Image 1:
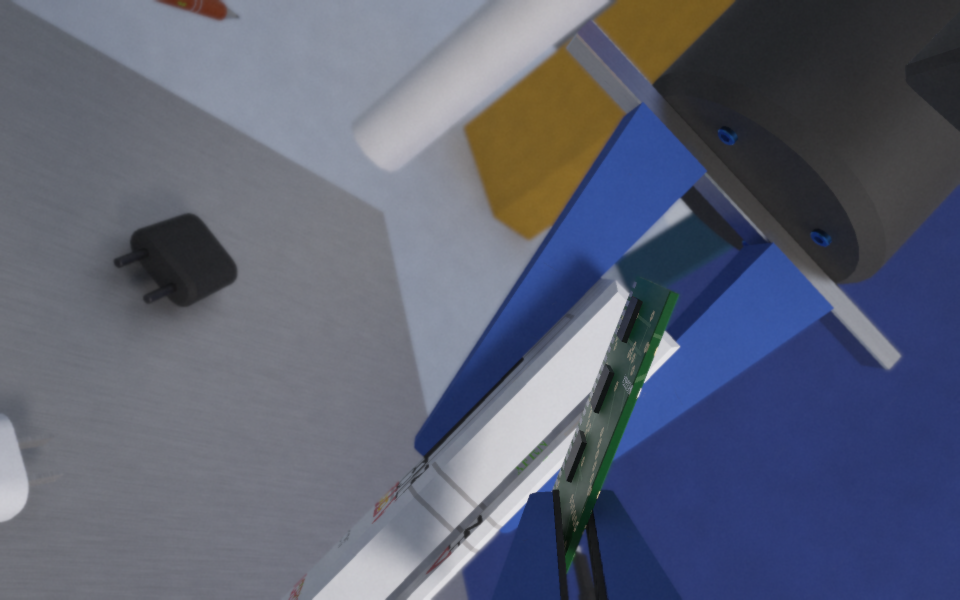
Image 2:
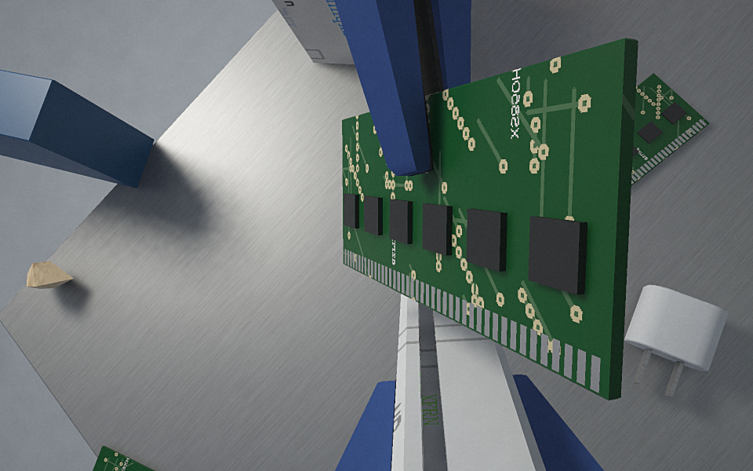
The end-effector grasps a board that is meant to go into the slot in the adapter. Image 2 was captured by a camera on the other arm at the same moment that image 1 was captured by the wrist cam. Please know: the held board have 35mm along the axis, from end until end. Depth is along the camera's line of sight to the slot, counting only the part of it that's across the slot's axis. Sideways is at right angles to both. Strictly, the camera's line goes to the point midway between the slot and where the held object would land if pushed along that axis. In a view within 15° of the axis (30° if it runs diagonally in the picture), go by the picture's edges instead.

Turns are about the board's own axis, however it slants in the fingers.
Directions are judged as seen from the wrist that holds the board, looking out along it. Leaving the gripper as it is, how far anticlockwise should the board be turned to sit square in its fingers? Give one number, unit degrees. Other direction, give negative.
24
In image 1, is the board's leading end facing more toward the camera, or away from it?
Away
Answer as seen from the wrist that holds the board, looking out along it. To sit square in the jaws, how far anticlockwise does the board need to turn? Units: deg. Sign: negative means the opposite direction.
24
